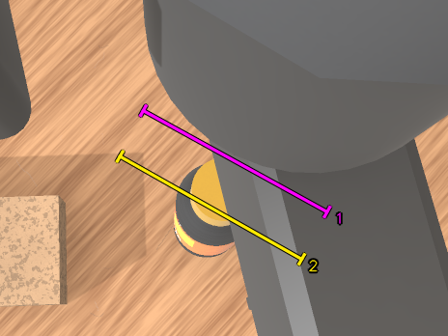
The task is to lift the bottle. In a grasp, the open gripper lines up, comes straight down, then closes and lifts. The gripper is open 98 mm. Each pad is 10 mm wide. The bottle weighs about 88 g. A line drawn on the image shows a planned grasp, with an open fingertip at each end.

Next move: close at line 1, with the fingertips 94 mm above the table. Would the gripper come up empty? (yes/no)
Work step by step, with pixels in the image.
Open fingertips: (143, 110) and (327, 211)
Way in: clear.
The fingers overlap it by 18 mm from their tips.
They only catch its edge, so the first finger pushes it aside.
Answer: yes
